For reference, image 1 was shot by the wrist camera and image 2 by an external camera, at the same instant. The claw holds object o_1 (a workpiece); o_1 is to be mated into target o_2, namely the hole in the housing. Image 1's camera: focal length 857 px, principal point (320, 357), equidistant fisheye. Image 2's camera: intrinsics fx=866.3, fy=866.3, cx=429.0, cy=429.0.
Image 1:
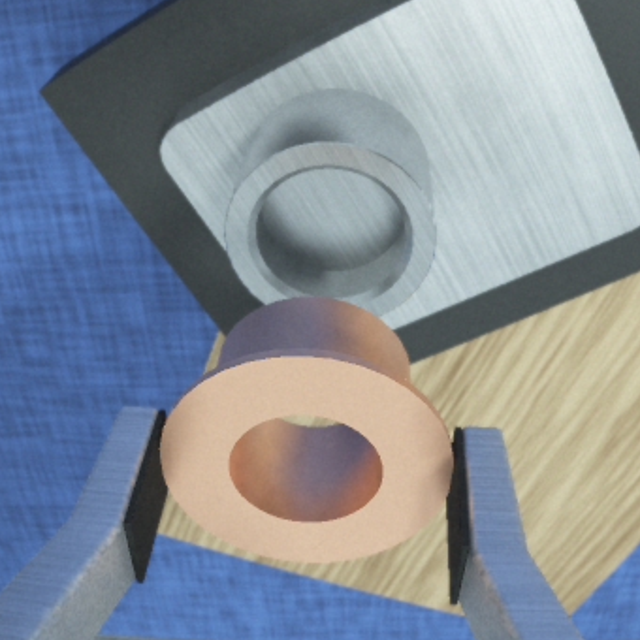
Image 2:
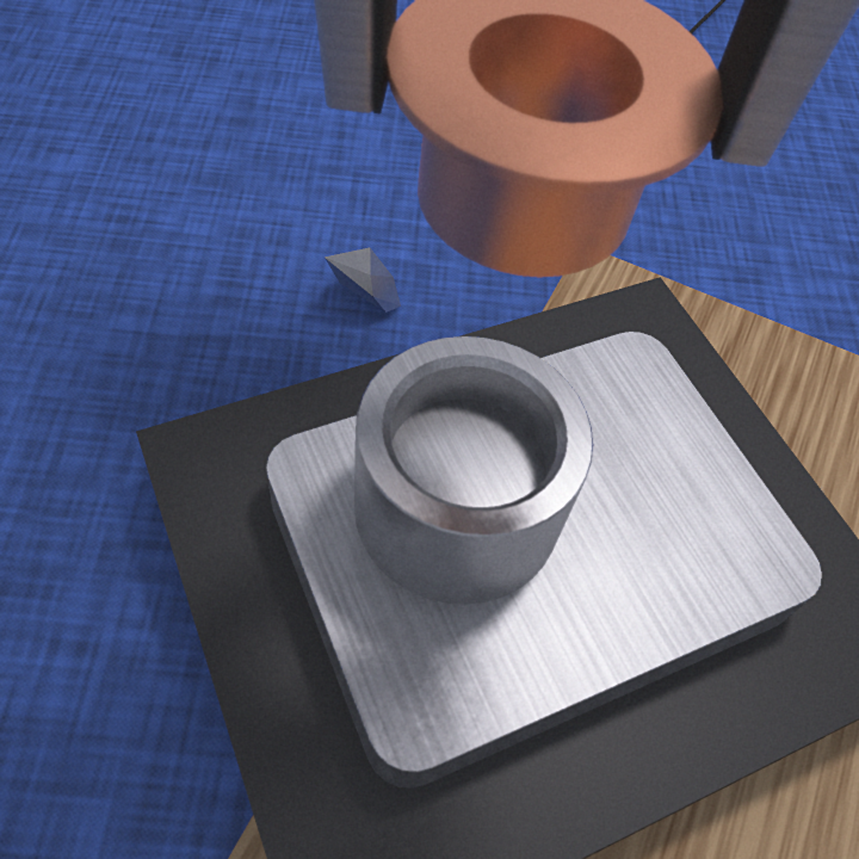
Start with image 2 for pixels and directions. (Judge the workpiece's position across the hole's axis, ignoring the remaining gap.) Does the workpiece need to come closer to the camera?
Yes.
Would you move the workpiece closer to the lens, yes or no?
Yes
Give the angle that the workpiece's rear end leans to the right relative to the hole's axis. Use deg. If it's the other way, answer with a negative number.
1
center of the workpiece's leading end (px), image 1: (313, 376)
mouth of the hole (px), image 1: (329, 240)
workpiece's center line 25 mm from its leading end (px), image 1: (305, 469)
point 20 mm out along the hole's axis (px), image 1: (325, 282)
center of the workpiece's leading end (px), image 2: (524, 196)
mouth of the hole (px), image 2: (475, 428)
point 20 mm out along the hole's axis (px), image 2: (487, 376)
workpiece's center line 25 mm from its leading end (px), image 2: (555, 69)
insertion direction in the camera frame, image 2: [-0.08, 0.55, 0.83]
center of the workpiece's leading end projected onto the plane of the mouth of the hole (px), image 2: (478, 405)
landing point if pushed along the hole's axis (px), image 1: (330, 217)
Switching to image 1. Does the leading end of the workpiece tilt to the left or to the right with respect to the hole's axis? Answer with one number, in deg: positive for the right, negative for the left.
-1
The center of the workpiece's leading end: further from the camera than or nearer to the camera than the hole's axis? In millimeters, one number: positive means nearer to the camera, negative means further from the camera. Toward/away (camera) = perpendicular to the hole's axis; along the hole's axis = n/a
7
